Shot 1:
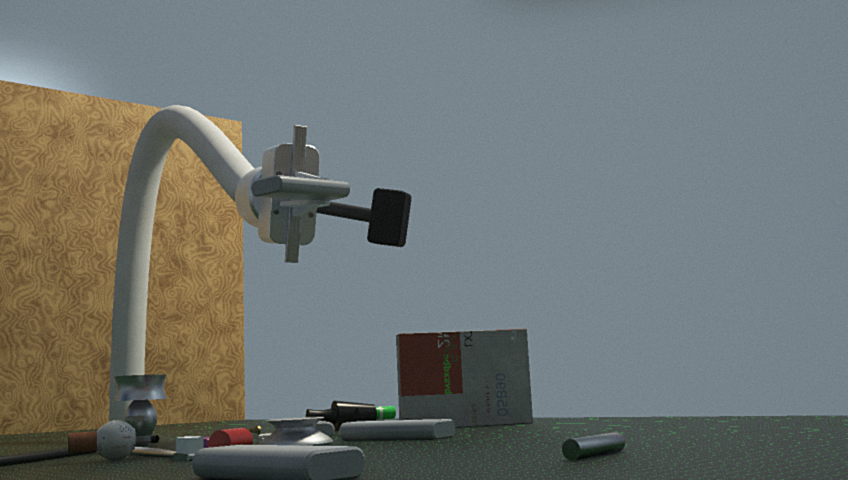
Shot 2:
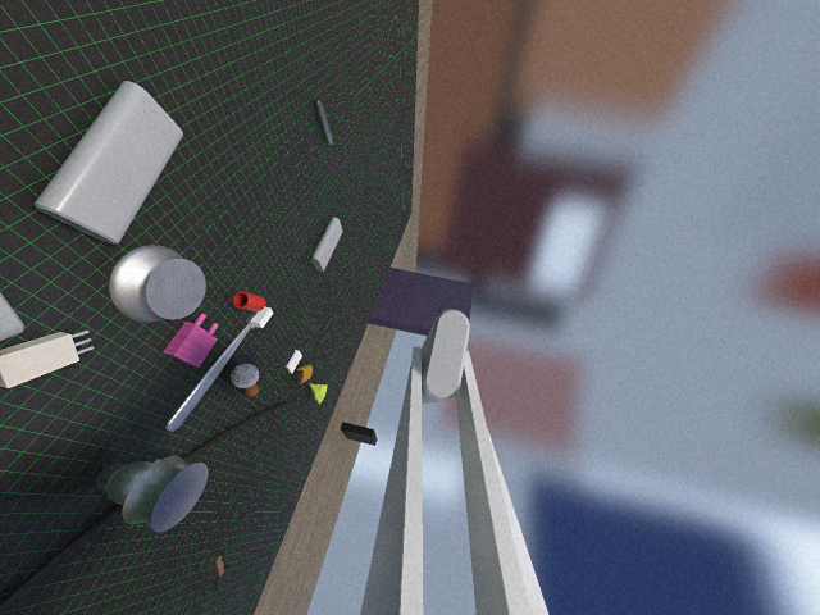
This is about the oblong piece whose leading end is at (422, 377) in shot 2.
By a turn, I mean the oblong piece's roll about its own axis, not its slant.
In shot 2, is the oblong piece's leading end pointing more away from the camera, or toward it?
away

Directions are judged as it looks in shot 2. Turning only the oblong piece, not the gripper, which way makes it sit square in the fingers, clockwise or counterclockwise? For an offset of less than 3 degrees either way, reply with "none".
counterclockwise
